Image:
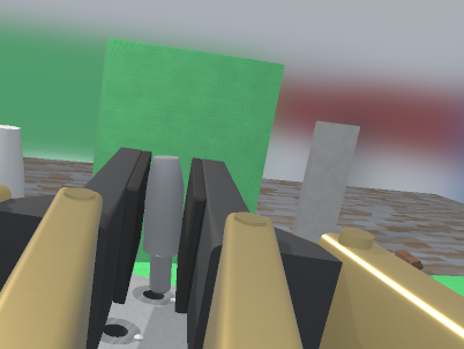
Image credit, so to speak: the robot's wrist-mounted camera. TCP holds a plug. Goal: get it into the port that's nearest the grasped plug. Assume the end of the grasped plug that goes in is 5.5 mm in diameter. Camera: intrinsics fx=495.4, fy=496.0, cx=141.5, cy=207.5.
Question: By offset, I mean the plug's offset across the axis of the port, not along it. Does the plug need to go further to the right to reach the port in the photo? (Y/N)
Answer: N
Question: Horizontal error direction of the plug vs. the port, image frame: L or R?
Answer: R
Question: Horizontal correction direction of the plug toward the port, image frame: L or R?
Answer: L
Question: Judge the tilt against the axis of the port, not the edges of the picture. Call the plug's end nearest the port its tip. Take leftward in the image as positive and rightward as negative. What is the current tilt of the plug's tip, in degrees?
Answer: -5°
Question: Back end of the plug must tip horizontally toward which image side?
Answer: Right
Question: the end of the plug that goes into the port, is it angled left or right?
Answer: right
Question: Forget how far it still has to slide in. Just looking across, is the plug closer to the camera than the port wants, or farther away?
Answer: closer
